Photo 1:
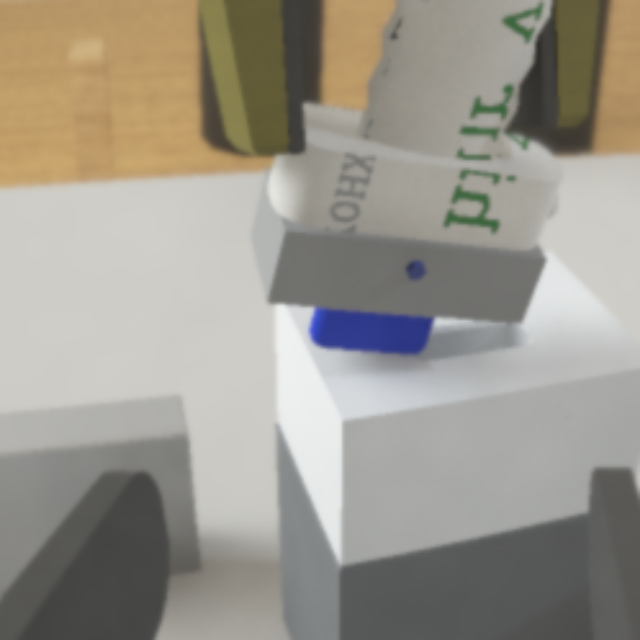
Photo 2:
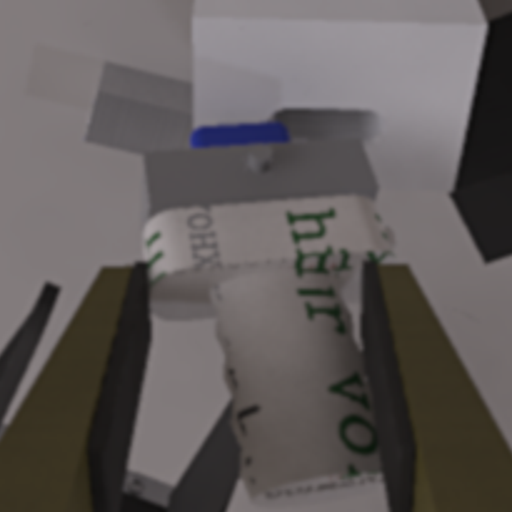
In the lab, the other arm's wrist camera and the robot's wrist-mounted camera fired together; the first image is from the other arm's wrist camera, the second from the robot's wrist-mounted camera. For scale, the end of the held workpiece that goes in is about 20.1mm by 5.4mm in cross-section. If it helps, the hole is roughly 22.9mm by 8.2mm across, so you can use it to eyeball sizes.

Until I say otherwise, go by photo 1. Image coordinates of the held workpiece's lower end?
(366, 342)
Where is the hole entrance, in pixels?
(467, 338)
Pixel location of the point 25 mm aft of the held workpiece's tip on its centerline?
(407, 210)
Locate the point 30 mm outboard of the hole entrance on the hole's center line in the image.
(481, 174)
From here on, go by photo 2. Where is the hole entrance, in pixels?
(327, 127)
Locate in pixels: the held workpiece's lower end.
(238, 132)
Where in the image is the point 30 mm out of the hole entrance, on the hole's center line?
(337, 235)
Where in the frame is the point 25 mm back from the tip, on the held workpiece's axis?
(262, 231)
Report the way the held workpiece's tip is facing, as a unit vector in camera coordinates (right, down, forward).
[-0.19, -0.64, 0.74]
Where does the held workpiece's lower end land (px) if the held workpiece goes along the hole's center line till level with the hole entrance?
(238, 125)
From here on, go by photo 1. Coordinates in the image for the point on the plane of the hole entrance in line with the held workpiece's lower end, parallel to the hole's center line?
(366, 353)
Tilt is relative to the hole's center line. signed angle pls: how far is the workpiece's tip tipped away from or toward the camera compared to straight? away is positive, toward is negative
+1.7°
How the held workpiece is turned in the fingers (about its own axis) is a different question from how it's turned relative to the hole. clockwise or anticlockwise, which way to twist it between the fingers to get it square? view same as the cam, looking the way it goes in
anticlockwise
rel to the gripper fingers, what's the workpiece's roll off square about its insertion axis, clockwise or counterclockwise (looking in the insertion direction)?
clockwise
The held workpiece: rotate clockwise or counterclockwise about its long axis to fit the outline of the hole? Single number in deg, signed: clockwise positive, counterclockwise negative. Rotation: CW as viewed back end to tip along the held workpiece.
-4.0
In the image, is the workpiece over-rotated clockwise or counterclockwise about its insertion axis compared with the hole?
clockwise
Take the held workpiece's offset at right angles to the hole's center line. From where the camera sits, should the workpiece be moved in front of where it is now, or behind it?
behind
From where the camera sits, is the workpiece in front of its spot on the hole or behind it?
in front
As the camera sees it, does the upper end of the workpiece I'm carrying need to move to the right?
No
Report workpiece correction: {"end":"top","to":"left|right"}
{"end":"top","to":"left"}
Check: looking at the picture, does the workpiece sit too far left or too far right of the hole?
Too far left
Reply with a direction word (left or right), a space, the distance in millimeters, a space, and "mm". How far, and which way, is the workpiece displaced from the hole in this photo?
left 16.7 mm
